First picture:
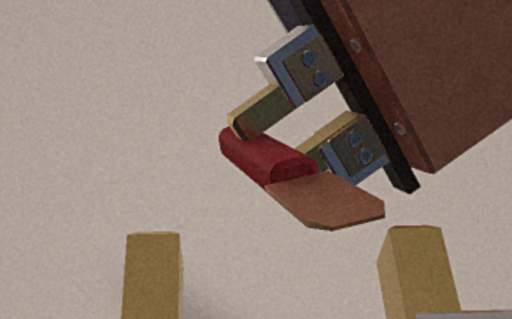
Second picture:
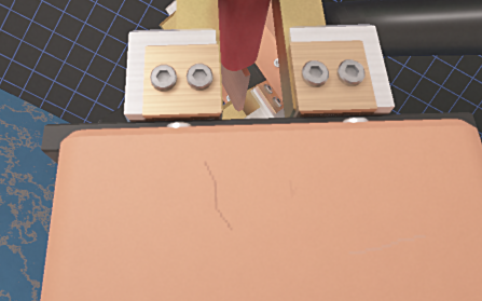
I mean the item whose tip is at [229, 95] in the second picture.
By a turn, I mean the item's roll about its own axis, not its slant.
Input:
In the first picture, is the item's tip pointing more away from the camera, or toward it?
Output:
toward
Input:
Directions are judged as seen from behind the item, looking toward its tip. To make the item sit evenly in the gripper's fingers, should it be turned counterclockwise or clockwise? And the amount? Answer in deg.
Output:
clockwise, 23°
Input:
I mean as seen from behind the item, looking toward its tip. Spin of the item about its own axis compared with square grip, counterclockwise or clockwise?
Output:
counterclockwise
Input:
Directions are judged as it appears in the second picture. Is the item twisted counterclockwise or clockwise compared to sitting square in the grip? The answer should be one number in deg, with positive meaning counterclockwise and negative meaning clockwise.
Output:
+23
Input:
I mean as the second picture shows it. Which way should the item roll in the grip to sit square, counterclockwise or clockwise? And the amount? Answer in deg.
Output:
clockwise, 23°
